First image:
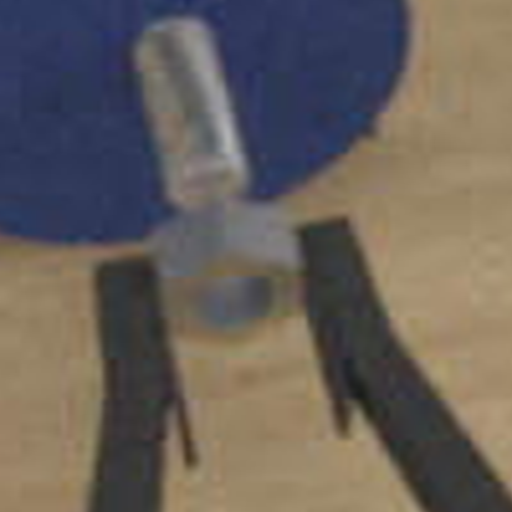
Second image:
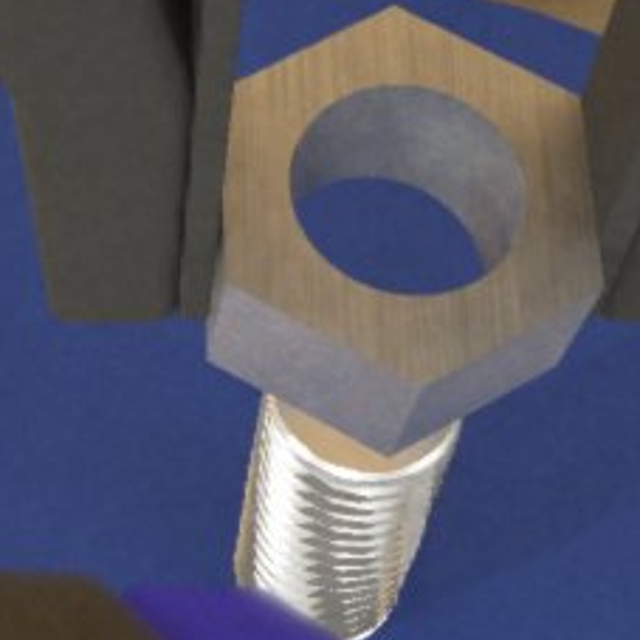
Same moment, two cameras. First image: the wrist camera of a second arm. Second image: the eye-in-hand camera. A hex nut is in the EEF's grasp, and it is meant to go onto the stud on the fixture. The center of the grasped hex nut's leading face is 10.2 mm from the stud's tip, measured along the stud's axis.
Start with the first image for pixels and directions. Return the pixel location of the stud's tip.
[208, 188]
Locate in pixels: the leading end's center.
[221, 244]
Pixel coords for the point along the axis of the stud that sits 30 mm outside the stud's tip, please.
[240, 322]
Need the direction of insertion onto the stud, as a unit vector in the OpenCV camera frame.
[-0.23, -0.86, 0.46]
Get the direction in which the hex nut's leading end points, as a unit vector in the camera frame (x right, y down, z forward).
[-0.20, -0.82, 0.54]
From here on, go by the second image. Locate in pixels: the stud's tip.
[365, 389]
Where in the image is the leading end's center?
[375, 273]
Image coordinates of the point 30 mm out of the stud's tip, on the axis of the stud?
[422, 174]
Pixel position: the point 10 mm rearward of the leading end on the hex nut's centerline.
[398, 211]
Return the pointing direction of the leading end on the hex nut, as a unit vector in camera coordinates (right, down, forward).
[-0.03, 0.43, 0.90]
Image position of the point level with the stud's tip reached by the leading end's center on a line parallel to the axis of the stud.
[358, 340]
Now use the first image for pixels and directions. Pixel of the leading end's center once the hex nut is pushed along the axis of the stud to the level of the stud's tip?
[210, 201]
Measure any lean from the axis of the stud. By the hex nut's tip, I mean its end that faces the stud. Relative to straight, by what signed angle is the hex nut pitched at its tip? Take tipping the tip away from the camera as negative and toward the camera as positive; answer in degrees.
-5°
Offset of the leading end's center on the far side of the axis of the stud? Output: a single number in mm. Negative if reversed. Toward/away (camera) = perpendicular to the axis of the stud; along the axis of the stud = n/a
4
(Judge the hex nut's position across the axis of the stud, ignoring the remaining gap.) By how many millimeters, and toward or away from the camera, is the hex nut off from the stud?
4 mm away from the camera.
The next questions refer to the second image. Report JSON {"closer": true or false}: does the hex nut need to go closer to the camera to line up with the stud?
{"closer": true}
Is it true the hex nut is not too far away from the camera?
No
